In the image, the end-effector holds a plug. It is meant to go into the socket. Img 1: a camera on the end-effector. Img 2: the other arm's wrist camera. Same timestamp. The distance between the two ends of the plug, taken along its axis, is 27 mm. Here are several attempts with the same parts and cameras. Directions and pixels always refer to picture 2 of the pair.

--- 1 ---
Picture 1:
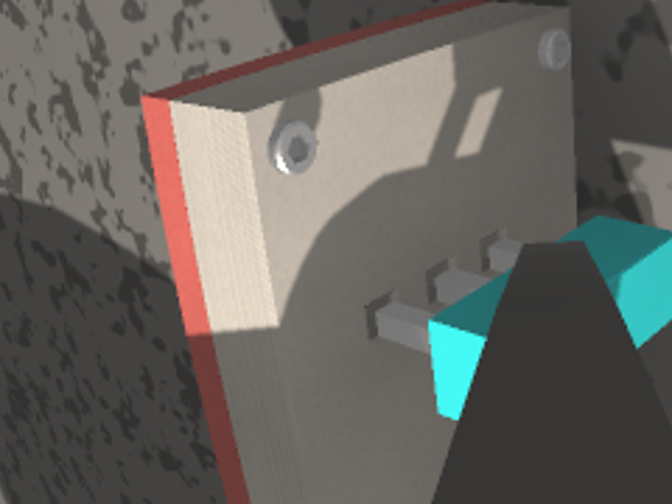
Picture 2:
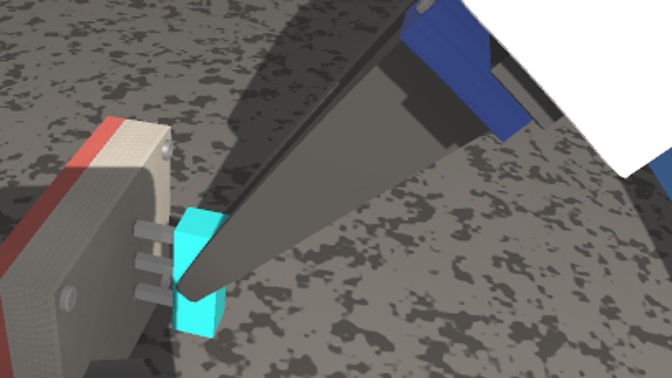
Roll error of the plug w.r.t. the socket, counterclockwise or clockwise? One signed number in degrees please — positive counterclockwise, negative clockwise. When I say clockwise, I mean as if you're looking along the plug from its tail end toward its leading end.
0
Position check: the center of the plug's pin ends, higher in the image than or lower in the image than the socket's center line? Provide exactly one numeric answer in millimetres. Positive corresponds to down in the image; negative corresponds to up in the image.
0
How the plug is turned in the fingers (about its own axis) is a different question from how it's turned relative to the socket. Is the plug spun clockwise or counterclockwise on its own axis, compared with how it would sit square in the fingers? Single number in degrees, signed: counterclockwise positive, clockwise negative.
0
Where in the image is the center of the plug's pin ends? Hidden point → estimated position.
[137, 260]
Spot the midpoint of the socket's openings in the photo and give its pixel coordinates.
[135, 259]
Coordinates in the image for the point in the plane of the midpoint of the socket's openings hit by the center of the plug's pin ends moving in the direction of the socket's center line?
[135, 259]

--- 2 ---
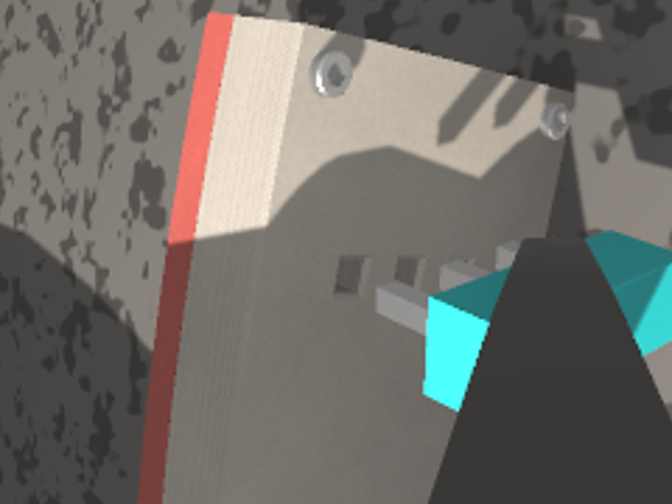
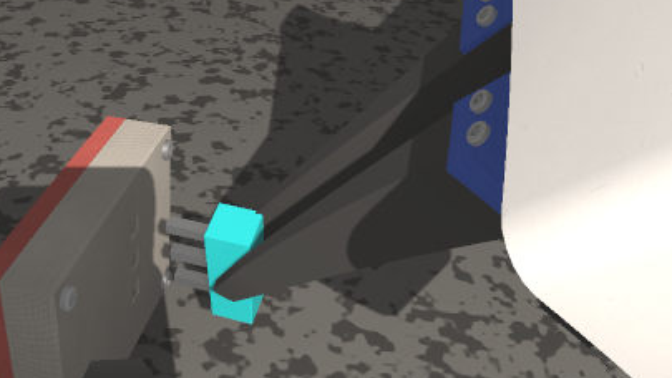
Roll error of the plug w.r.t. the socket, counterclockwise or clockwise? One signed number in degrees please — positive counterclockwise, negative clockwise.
15
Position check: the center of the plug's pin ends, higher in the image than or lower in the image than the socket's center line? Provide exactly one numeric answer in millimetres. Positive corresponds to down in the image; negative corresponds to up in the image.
-5
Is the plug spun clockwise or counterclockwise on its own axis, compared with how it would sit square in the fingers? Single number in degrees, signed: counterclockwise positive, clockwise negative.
-7
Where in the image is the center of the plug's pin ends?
[172, 250]
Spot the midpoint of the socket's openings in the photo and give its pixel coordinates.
[135, 259]
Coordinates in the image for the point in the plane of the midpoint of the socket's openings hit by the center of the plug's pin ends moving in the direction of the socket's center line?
[138, 243]

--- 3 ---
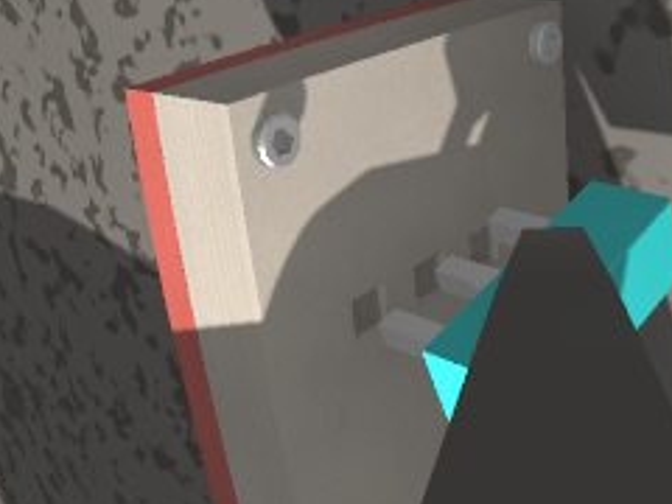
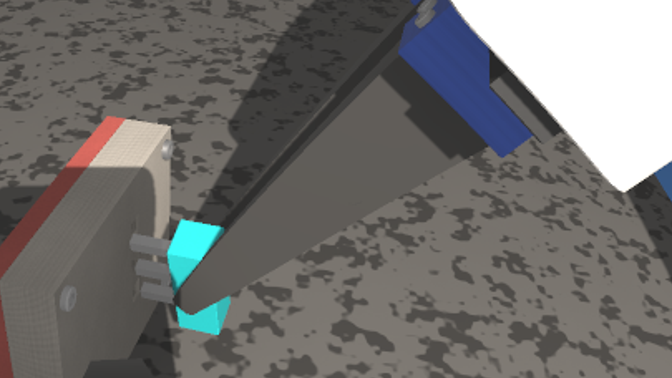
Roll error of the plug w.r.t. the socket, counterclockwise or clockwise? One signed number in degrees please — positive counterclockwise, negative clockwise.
16
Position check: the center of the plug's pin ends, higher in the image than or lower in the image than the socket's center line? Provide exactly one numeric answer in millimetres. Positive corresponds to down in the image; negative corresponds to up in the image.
2
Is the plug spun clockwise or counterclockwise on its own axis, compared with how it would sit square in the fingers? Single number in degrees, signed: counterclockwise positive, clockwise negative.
16
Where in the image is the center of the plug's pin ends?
[137, 266]
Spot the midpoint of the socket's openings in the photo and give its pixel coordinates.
[135, 259]
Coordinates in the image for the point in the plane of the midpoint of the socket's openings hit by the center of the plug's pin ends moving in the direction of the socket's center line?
[135, 266]

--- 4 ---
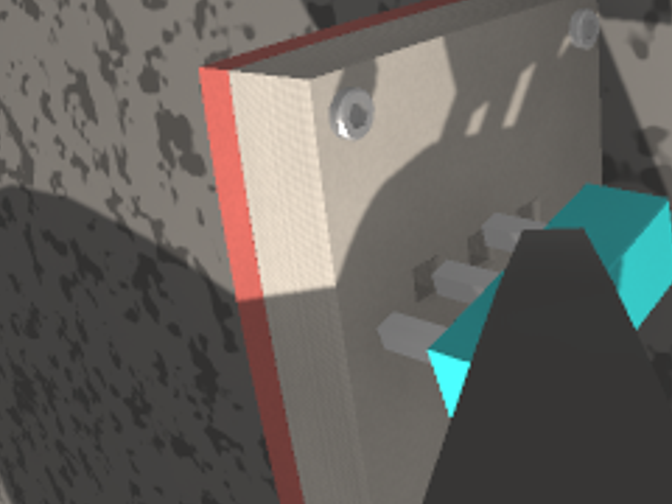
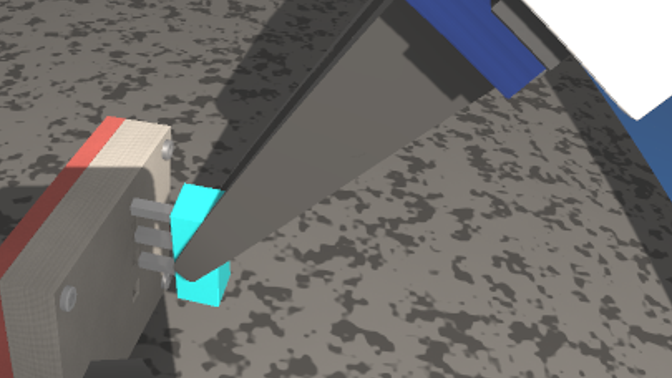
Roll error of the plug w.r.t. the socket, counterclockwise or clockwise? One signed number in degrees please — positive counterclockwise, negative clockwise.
14
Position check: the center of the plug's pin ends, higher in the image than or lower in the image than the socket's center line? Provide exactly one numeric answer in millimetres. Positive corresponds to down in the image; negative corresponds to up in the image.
-8
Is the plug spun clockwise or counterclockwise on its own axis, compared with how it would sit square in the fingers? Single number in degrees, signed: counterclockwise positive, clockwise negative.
14
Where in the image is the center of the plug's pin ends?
[136, 233]
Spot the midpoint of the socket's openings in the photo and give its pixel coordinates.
[135, 259]
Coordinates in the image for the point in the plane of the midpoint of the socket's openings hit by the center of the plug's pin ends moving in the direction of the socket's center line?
[135, 233]

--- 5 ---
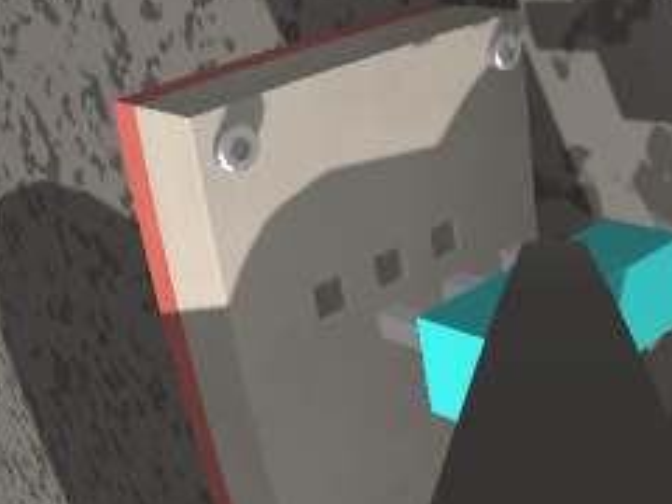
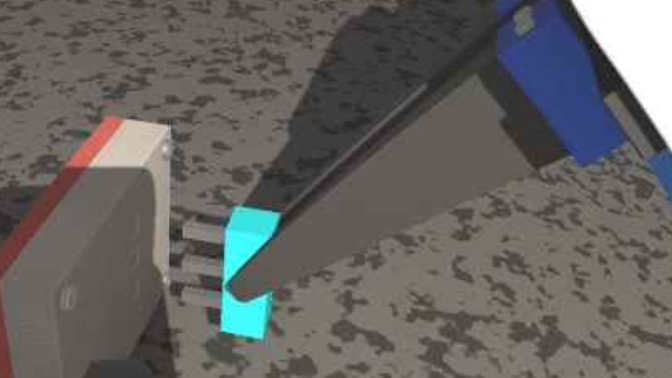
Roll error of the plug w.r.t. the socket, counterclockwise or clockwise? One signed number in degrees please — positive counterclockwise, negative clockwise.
-1
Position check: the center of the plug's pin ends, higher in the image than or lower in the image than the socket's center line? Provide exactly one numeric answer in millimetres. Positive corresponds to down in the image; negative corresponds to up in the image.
-2
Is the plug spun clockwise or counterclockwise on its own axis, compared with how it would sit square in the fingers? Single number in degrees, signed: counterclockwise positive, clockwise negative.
0
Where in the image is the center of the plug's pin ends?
[183, 262]
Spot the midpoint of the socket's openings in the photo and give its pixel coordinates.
[135, 259]
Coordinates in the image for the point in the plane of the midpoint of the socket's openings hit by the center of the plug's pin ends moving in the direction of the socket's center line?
[137, 252]
